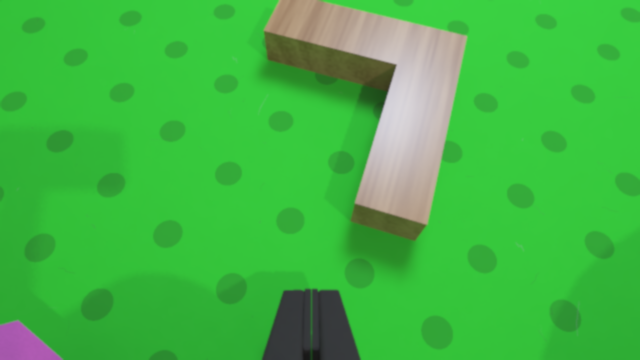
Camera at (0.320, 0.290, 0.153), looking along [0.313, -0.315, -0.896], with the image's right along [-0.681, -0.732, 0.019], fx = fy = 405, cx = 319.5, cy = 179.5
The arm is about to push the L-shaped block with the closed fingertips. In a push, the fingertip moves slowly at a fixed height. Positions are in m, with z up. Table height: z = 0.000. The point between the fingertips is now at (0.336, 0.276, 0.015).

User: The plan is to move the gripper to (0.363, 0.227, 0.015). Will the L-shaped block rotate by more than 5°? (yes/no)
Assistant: no
